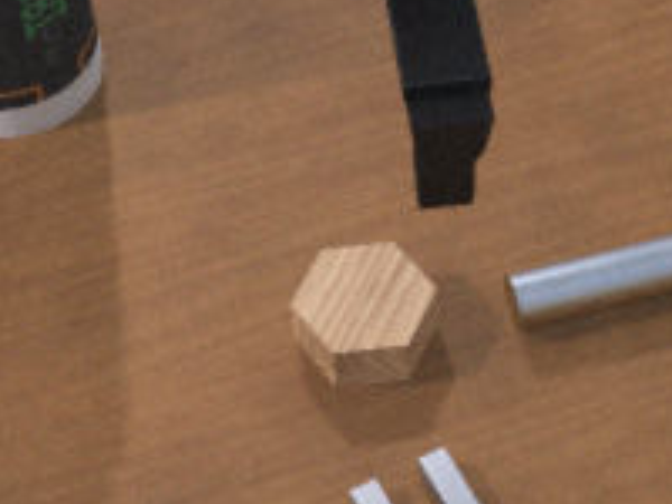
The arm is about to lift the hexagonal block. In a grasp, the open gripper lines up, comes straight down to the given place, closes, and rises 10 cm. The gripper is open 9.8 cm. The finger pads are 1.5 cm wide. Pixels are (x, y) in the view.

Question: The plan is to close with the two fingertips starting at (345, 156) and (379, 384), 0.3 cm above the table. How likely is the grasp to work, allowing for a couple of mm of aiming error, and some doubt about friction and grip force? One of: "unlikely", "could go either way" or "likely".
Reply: likely
